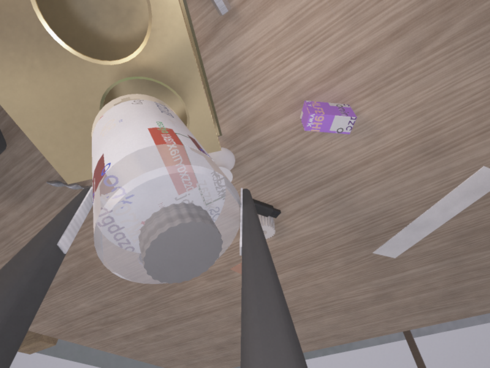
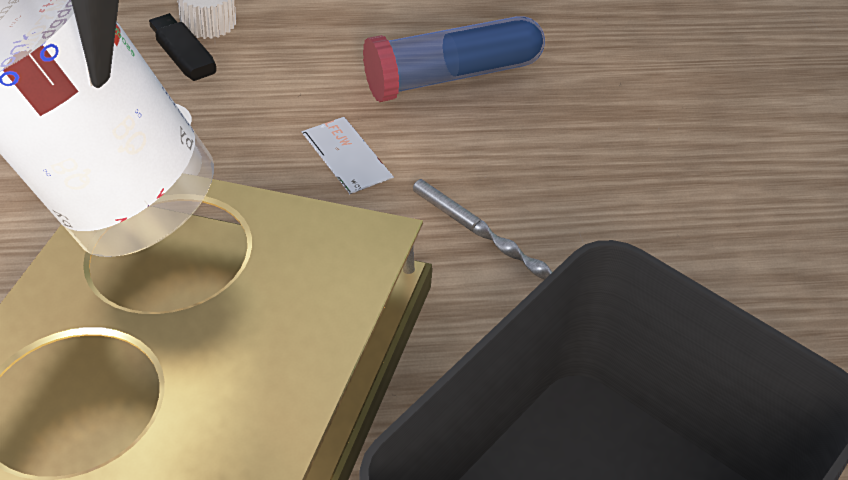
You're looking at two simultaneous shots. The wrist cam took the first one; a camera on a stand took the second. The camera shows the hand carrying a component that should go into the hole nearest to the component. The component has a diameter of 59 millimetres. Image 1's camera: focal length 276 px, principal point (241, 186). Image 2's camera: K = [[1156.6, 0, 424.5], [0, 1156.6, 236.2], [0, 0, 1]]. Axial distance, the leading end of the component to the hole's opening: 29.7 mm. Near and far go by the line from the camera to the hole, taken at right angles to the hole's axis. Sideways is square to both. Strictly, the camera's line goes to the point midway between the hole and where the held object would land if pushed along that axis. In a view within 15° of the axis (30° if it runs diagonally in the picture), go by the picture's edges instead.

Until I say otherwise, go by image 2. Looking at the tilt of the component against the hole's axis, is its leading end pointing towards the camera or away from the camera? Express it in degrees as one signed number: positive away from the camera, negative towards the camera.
-8
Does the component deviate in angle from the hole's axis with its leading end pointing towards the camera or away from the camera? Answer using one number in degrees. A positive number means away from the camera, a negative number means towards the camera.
-8
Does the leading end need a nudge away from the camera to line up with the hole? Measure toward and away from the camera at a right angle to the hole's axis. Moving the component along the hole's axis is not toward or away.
Yes
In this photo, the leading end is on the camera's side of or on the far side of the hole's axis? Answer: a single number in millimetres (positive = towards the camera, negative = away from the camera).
2.0
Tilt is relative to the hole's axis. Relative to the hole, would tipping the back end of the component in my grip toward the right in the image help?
Yes
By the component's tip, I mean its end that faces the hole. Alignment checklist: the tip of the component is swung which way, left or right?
right
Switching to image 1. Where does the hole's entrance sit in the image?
(146, 119)
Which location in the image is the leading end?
(139, 136)
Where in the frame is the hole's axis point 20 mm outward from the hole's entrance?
(142, 133)
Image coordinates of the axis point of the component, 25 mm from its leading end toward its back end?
(145, 151)
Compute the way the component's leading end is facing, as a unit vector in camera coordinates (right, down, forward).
[-0.42, -0.50, 0.76]
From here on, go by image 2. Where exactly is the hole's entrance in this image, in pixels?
(168, 251)
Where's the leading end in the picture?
(147, 201)
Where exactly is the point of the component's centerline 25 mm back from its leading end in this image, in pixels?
(110, 154)
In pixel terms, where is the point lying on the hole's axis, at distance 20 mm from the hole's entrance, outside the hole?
(158, 214)
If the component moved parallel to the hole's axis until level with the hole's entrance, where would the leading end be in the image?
(163, 255)
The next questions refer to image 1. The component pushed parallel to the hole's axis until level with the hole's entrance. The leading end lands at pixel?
(145, 115)
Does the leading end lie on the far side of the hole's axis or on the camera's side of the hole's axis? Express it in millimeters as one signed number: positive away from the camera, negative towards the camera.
-2.8
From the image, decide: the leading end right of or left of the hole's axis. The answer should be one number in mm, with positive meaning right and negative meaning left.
-1.2
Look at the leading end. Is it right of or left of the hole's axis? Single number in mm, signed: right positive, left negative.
-1.2
